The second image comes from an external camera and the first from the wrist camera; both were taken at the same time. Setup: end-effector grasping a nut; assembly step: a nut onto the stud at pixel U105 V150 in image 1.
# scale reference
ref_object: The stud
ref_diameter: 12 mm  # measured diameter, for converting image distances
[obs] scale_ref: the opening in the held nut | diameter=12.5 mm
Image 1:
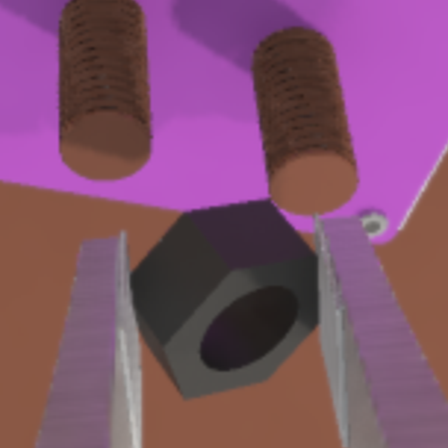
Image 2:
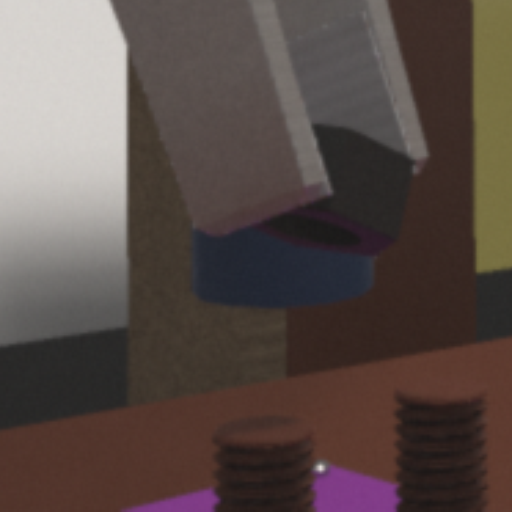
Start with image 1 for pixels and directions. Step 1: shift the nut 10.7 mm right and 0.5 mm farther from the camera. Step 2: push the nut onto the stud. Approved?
Not yet. That move goes the wrong way. Swing the nut's tail end 26° left, pivoting on its leading end. Move the nut 10.7 mm left and 0.5 mm farther from the camera. Then push it straight on.
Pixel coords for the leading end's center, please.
(203, 268)
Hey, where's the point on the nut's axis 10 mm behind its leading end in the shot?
(248, 328)
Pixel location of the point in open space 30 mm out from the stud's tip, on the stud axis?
(111, 338)
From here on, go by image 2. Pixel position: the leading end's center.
(310, 229)
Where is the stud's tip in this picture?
(264, 427)
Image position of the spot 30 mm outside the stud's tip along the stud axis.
(262, 164)
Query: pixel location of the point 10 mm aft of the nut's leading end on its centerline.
(330, 150)
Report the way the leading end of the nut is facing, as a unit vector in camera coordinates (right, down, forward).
[-0.20, 0.89, -0.42]
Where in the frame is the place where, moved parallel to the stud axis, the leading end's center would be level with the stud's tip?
(312, 406)
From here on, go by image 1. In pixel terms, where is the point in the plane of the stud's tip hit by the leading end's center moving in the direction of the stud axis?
(192, 141)
